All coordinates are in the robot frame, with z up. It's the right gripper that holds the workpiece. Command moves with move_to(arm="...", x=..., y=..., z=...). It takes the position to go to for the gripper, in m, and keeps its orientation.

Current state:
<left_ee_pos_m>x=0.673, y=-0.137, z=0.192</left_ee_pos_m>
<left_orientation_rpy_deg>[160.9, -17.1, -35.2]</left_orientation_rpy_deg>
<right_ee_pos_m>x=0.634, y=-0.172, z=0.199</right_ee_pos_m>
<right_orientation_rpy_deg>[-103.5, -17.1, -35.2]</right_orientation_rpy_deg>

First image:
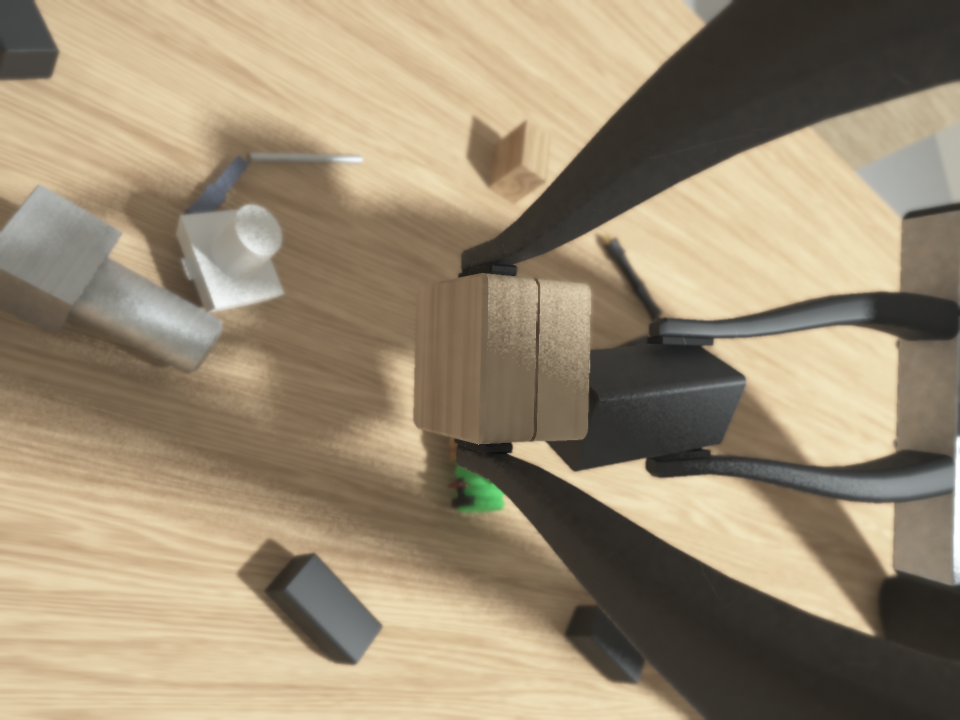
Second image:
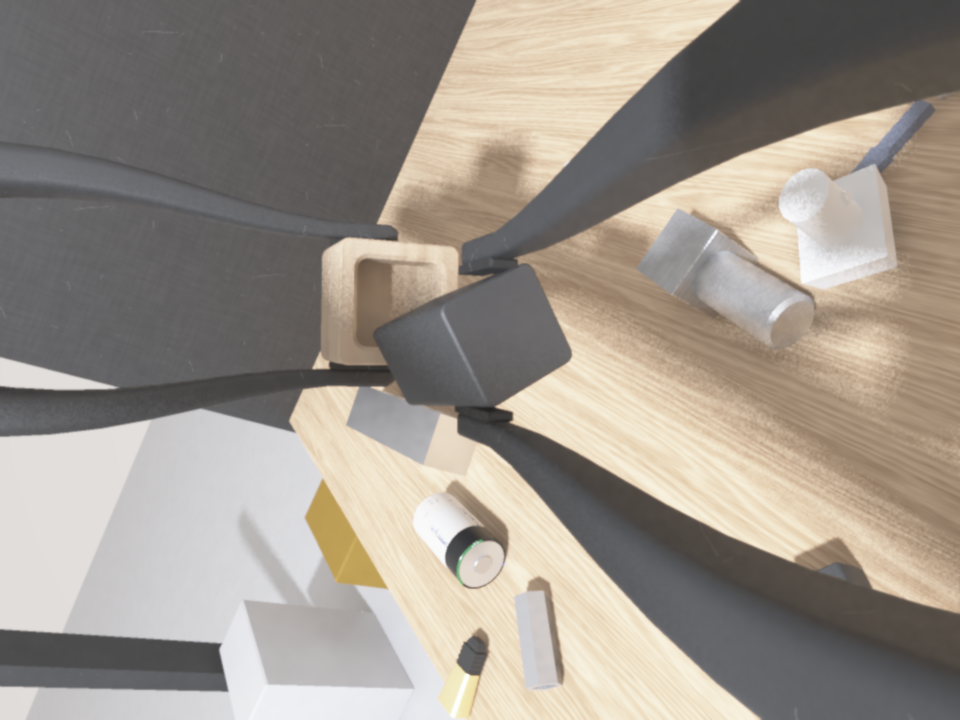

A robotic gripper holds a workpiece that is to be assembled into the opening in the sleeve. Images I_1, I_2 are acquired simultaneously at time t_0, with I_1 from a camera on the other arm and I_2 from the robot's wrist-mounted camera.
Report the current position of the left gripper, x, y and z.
x=0.673, y=-0.137, z=0.192

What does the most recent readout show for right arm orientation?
[-103.5, -17.1, -35.2]
